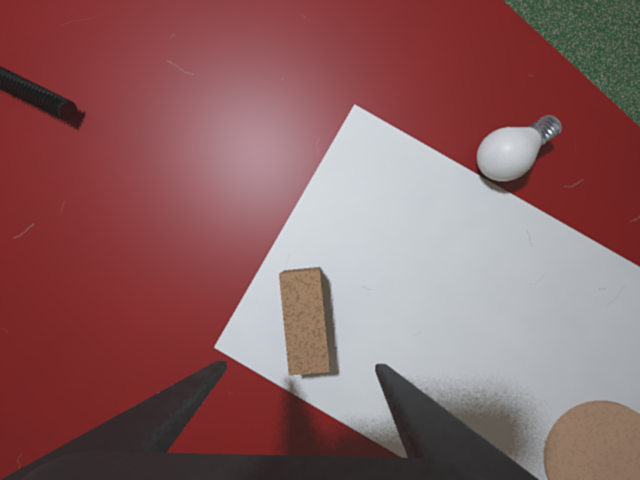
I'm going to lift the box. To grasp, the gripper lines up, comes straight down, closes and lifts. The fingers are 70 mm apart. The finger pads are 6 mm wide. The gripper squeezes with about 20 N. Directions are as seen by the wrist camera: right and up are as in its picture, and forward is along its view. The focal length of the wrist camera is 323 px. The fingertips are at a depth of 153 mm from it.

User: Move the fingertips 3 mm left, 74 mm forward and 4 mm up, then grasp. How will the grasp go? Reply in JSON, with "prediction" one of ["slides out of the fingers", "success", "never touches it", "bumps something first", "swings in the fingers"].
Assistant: {"prediction": "success"}

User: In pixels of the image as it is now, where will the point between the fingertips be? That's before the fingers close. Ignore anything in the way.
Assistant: (303, 319)
